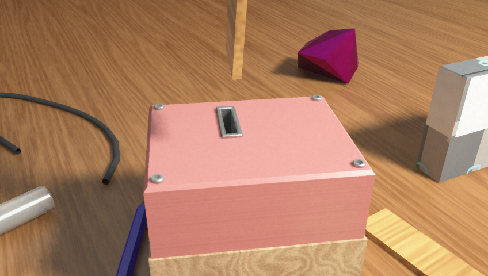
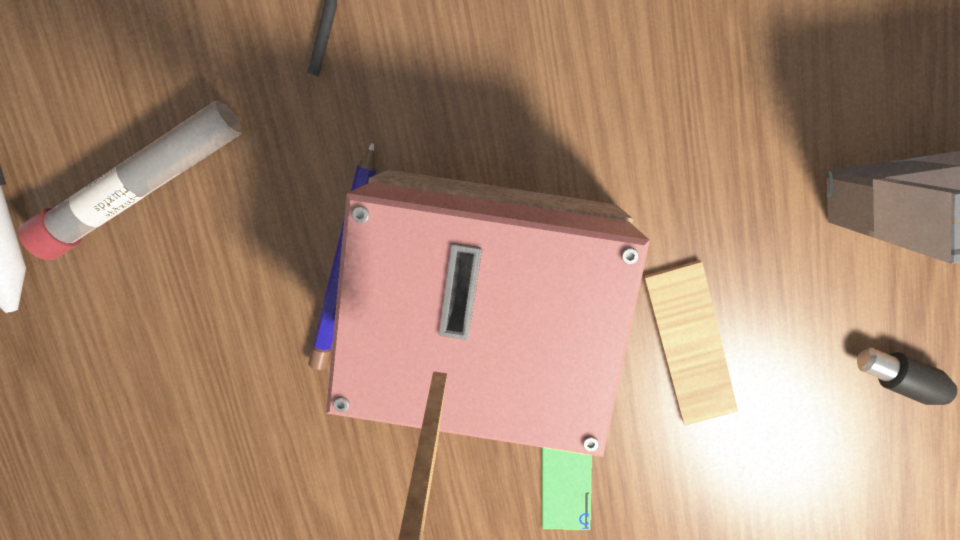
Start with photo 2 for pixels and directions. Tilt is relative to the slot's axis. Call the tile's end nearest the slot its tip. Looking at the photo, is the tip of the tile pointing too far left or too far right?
It's pointing too far left.
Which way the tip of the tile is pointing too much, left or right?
It points too much to the left.
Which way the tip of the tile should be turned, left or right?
It should be turned to the right.
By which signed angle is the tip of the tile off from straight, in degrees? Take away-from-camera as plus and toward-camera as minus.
-10°
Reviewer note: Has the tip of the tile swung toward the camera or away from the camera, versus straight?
The tip has swung 10° toward the camera.
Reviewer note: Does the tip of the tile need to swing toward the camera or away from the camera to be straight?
The tip needs to swing 10° away from the camera.
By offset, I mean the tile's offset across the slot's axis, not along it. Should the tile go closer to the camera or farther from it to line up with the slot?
Closer
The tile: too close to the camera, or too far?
Too far
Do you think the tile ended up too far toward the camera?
No
